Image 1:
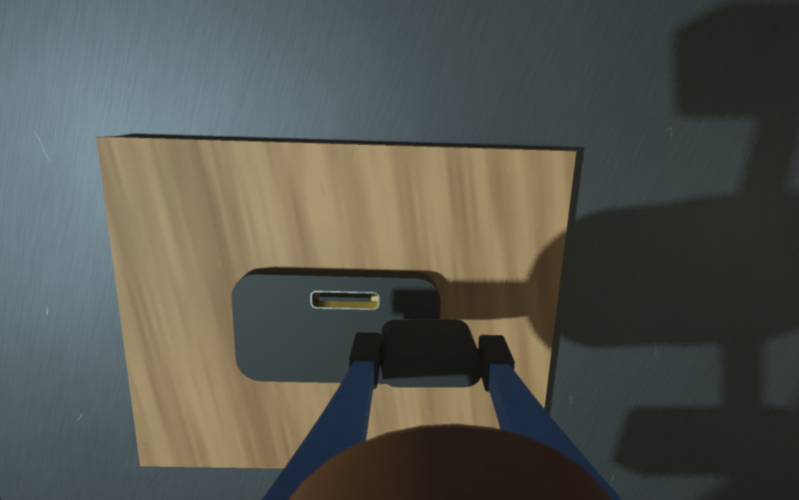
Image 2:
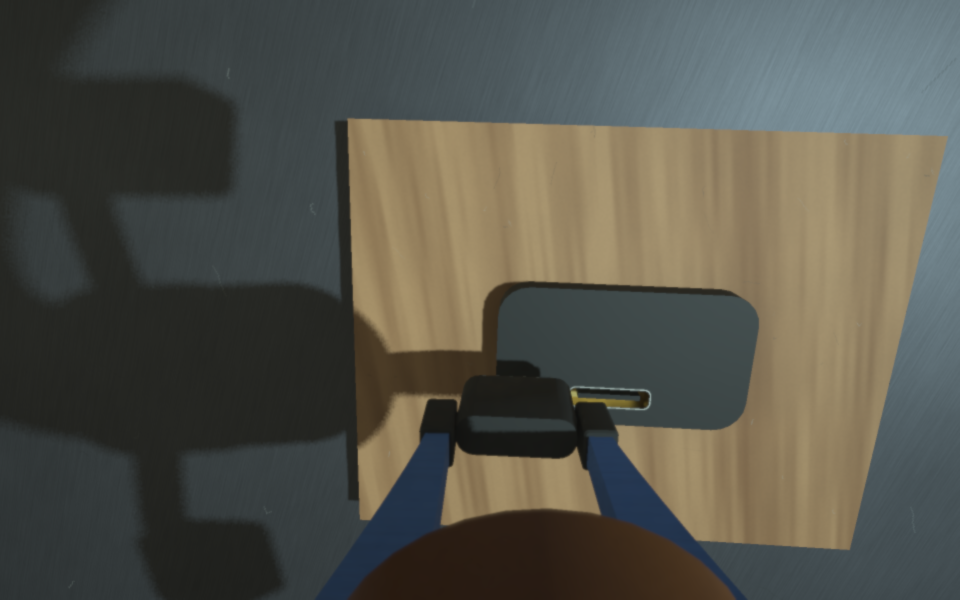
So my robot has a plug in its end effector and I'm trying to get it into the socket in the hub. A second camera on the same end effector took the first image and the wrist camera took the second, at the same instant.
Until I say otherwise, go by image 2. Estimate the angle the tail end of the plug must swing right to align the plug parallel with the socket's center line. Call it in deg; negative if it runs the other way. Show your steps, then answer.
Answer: Leading end at [516, 384]
30 mm back along its center line: [516, 435]
If it were straight, that would be at [517, 435]
The difference has a component of 1.5 px left
At about 4.2 px/mm, that's 1.5 / 4.2 = 0.4 mm
Its tail end leans asin(0.4 / 30) = 1° that way, so its leading end points right
So: 1
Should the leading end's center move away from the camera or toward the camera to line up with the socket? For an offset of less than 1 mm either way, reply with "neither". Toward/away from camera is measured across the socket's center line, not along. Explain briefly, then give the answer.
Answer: Image 2: leading end at [516, 384], socket at [609, 398]
Image 1: leading end at [424, 325], socket at [345, 300]
Let g be the gap along the axis, d the offset away from image 2's camera, and s the offset to the right in image 2
s ≈ -25.7 mm
In image 2 it looks -12.1 mm out along the axis: 0.44 g + 0.88 d + 0.15 s = -12.1
In image 1 it looks 1.5 mm out along the axis: 0.37 g - 0.81 d + 0.45 s = 1.5
Solving: g = 7.1 mm, d = -12.9 mm
So: away
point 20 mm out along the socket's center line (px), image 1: [338, 322]
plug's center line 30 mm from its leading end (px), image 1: [431, 369]
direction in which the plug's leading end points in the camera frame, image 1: [-0.03, -0.26, 0.96]
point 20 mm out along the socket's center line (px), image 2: [621, 429]
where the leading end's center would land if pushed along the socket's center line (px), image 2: [516, 374]
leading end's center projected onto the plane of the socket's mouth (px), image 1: [422, 317]
